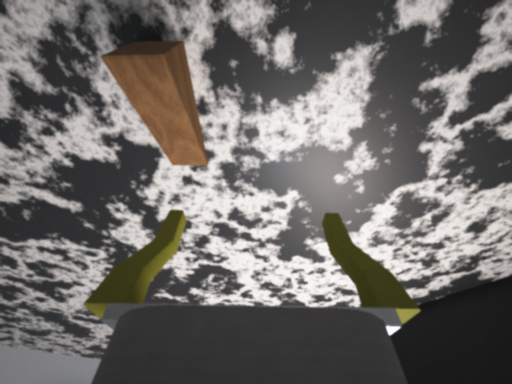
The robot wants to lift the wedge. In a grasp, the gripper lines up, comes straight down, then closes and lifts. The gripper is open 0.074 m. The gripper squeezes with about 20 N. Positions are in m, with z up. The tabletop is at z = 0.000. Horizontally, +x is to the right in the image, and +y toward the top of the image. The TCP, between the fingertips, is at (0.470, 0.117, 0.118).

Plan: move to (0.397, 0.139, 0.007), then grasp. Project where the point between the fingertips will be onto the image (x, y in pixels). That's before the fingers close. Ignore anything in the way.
(169, 98)

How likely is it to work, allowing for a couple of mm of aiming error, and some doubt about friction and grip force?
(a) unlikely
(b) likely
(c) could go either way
b

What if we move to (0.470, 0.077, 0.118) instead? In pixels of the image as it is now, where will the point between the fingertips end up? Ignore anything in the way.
(254, 258)

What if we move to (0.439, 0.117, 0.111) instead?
(200, 207)

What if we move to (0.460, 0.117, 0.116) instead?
(237, 213)

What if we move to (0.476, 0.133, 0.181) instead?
(273, 349)

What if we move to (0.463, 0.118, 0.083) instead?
(245, 175)

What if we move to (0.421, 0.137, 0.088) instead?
(171, 154)

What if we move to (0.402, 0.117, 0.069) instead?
(159, 163)

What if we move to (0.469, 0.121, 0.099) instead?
(253, 187)
